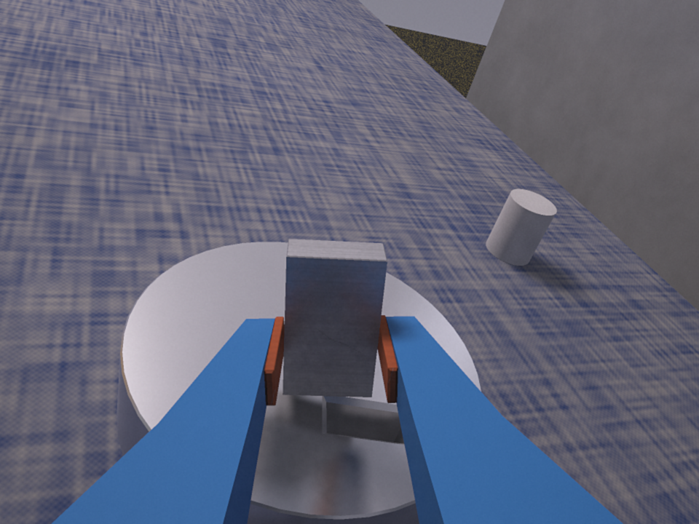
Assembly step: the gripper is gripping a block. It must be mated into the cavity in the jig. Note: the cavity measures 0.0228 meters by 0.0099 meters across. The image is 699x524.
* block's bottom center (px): (327,384)
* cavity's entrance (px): (370,419)
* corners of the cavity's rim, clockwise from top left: (327,398), (409,410), (414,441), (327,429)
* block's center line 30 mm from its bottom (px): (334,281)
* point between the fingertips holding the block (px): (330,330)
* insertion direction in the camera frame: [-0.26, 0.79, 0.56]
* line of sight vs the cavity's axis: 42°
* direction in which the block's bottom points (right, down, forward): [-0.07, 0.89, 0.45]
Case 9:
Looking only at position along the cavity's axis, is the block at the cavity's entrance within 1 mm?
no
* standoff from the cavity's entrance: 6 mm
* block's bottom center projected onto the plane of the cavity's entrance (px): (321,400)
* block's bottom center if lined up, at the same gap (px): (377,403)
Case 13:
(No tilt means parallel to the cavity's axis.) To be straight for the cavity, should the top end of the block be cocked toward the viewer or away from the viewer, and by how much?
Toward the viewer, 5°
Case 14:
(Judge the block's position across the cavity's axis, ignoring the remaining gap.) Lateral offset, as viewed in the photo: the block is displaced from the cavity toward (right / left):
Left
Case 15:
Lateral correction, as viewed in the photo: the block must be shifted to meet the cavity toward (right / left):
Right
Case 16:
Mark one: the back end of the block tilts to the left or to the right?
left
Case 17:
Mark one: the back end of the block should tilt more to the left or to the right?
right
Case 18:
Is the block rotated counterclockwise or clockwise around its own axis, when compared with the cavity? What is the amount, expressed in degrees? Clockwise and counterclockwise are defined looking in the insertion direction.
clockwise, 1°
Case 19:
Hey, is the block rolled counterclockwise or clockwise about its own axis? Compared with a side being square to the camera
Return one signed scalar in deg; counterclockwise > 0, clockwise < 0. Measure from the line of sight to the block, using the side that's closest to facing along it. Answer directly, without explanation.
3
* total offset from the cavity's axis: 14 mm
